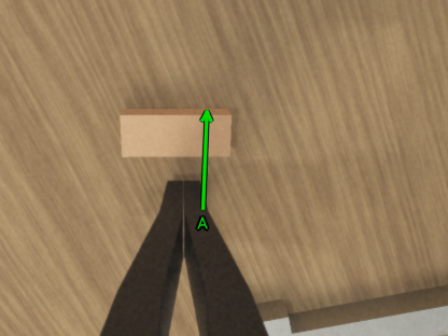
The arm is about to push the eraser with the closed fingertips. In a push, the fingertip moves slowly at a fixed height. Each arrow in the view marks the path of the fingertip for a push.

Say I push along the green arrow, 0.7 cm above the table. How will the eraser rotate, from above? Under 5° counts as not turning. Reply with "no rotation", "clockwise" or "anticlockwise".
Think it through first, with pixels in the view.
The push goes from (203, 208) to (206, 111).
In the view, it goes mostly up.
The center of mass is at (176, 132).
The push's line passes right of the center of mass.
Pushing up, right of the center of mass, turns it counterclockwise.
Answer: anticlockwise
